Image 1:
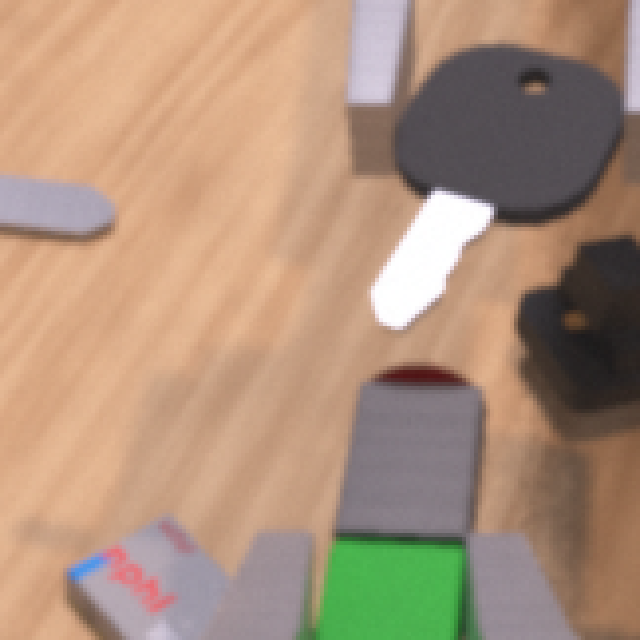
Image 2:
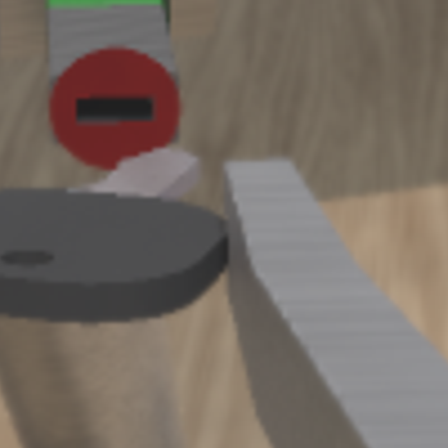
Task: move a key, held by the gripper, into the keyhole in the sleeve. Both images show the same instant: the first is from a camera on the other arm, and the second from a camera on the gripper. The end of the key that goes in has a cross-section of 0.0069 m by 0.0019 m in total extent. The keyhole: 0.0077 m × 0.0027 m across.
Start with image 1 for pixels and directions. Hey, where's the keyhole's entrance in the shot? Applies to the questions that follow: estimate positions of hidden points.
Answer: [423, 410]
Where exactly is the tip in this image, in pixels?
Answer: [391, 328]
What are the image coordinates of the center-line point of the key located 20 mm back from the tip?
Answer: [470, 196]
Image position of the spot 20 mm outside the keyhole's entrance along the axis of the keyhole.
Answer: [441, 280]
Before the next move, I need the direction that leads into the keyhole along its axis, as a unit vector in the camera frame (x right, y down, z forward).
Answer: [-0.12, 0.66, -0.74]
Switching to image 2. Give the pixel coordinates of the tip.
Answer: [171, 159]
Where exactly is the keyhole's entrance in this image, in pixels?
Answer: [114, 109]
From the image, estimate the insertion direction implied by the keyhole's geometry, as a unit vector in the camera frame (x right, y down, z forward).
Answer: [-0.01, -0.25, 0.97]
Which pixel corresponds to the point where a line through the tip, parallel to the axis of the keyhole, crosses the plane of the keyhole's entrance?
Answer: [162, 108]
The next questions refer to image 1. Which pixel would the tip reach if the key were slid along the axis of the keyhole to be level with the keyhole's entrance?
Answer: [377, 409]
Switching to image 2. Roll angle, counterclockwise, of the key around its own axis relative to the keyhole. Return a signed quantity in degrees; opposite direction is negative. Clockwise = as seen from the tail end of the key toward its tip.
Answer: 0
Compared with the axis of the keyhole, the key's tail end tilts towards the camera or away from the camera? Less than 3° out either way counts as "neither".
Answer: towards
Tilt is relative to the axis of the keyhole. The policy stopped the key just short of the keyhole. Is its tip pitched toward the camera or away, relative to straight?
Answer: Its tip is pitched away from the camera.
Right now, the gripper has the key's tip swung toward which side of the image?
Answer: Right
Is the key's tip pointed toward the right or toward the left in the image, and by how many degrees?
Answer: Toward the right, 19°
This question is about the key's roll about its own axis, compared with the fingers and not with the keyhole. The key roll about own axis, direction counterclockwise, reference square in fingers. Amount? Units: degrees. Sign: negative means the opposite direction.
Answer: -2
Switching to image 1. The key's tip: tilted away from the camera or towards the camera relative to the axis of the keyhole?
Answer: away
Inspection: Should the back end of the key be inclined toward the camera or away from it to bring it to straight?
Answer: The back end should be inclined 14° away from the camera.
